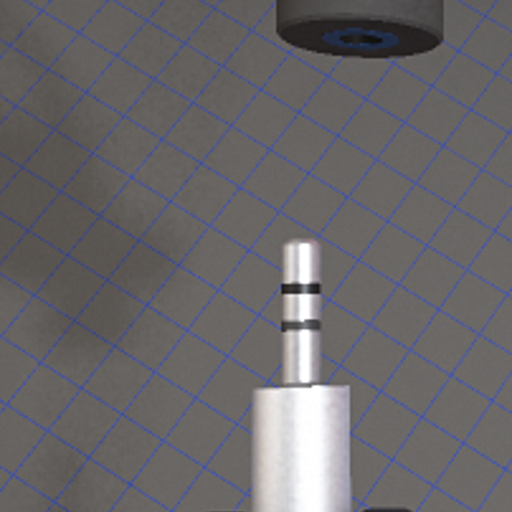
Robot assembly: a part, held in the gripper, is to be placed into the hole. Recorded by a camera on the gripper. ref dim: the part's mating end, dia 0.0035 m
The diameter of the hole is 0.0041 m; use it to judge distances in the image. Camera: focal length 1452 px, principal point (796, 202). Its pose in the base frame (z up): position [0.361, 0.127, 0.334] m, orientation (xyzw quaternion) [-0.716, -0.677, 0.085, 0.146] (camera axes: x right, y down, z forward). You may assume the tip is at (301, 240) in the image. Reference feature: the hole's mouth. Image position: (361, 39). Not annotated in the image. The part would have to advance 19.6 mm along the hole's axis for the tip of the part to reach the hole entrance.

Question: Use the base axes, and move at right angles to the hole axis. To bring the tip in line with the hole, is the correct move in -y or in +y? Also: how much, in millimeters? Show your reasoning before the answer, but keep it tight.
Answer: Move right ≈ 5.1 mm, along [-0.01, 0.97, -0.22]
Move away from the camera ≈ -1.8 mm, along [-0.18, -0.22, -0.96]
y: 5.1 × 0.97 + -1.8 × -0.22 = 5.3 mm
Final answer: +y, 5.3 mm

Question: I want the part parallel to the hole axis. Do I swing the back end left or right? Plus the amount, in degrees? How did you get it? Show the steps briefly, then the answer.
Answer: Tip at (301, 240)
20 mm back along its center line: (301, 451)
If it were straight, that would be at (296, 452)
The difference has a component of 5.4 px right
At about 11.25 px/mm, that's 5.4 / 11.25 = 0.5 mm
Its back end leans asin(0.5 / 20) = 1° that way, so its tip points left
Final answer: Left, 1 deg

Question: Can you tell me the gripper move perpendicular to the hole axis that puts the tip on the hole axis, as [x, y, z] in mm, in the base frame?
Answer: [0.3, 5.4, 0.6]

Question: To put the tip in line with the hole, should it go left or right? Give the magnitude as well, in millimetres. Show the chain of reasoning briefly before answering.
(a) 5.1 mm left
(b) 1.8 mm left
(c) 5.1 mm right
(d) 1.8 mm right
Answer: Tip at (301, 240), hole at (361, 39)
Gap along the axis ≈ 19.6 mm
Pushed straight in, it lands at (306, 41)
Its miss has a component of 54.6 px left
Scale that way ≈ 10.76 px/mm
Offset = 54.6 / 10.76 = 5.1 mm
Final answer: c

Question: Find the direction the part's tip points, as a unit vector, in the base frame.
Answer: [-0.98, 0.01, 0.21]

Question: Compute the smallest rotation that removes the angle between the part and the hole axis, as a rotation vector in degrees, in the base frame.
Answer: [0, -2, -1]
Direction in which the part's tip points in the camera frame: [-0.04, -0.99, 0.11]
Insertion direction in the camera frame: [-0.03, -0.99, 0.15]
